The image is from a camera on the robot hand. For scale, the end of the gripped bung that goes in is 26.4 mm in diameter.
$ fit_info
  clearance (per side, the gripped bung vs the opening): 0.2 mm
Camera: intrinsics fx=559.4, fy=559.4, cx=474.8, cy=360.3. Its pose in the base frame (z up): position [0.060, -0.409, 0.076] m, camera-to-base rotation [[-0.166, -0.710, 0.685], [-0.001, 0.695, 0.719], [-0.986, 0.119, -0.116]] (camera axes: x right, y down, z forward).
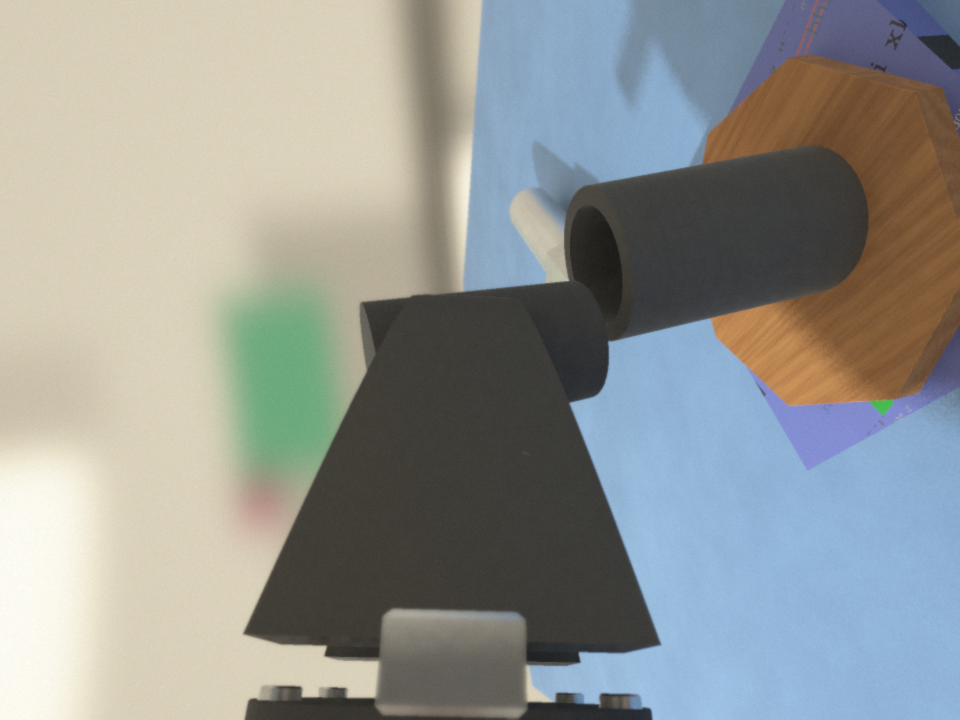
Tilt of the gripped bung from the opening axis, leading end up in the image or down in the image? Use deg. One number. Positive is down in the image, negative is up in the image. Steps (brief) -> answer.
Leading end at (578, 339)
10 mm back along its center line: (534, 347)
If it were straight, that would be at (534, 349)
The difference has a component of 2.9 px up in the image
At about 4.83 px/mm, that's 2.9 / 4.83 = 0.6 mm
Its rear end leans asin(0.6 / 10) = 3° that way, so its leading end points down in the image
Answer: +3
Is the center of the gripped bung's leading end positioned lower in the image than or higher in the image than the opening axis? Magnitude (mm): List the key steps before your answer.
Leading end at (578, 339), opening at (593, 265)
Gap along the axis ≈ 9.8 mm
Pushed straight in, it lands at (621, 329)
Its miss has a component of 68.0 px down in the image
Scale that way ≈ 4.57 px/mm
Offset = 68.0 / 4.57 = 14.9 mm
Answer: Lower, 14.9 mm
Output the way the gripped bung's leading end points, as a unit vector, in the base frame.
[0.14, 0.07, -0.99]
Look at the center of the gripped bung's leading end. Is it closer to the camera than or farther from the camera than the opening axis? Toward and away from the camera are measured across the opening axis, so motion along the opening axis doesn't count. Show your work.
Leading end at (578, 339), opening at (593, 265)
Gap along the axis ≈ 9.8 mm
Pushed straight in, it lands at (621, 329)
Its miss has a component of 14.1 px closer to the camera
Scale that way ≈ 1.93 px/mm
Offset = 14.1 / 1.93 = 7.3 mm
Answer: Closer
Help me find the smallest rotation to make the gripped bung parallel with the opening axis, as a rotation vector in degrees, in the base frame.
[-6, 1, -1]
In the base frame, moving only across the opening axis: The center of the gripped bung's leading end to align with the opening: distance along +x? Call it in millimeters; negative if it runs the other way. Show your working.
Move down in the image ≈ -14.9 mm, along [-0.69, 0.72, -0.10]
Move farther from the camera ≈ 7.3 mm, along [0.72, 0.69, 0.06]
x: -14.9 × -0.69 + 7.3 × 0.72 = 15.5 mm
Answer: +15.5
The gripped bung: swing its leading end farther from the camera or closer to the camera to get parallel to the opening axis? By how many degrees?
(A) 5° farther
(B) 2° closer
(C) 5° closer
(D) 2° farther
C
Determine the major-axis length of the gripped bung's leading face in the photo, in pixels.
118 px
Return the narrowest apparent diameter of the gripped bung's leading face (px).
52 px
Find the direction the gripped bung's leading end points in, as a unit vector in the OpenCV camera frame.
[0.95, -0.17, 0.26]
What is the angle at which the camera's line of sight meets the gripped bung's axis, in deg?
64°
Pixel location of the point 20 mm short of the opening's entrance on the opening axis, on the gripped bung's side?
(509, 283)
